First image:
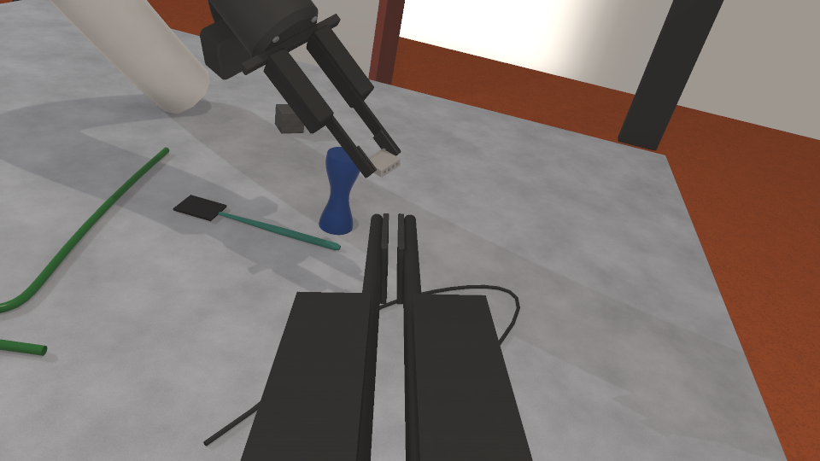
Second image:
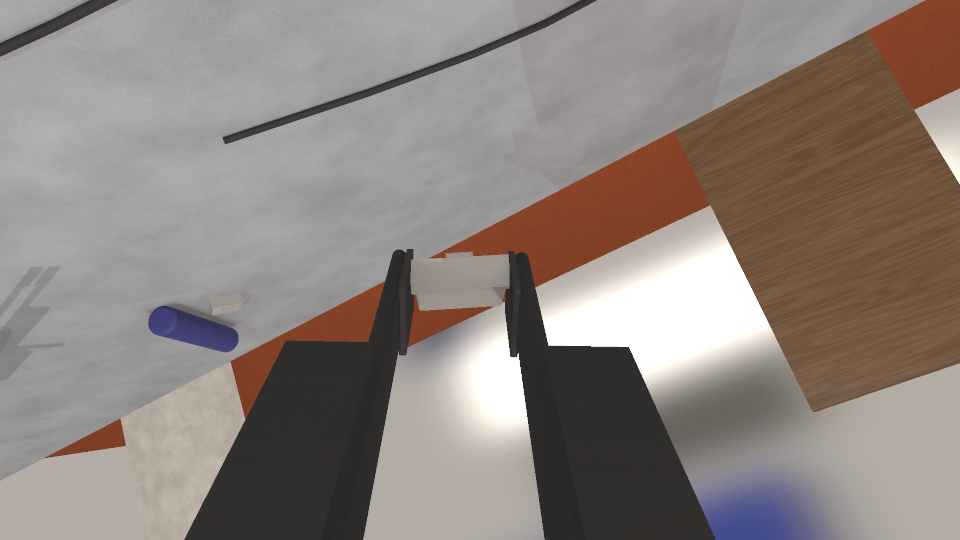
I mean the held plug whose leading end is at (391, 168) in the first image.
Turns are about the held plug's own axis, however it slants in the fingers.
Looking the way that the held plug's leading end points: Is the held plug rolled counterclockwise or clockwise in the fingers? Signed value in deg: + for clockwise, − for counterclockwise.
-5
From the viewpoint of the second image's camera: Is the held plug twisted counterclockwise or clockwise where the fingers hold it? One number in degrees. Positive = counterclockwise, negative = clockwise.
5
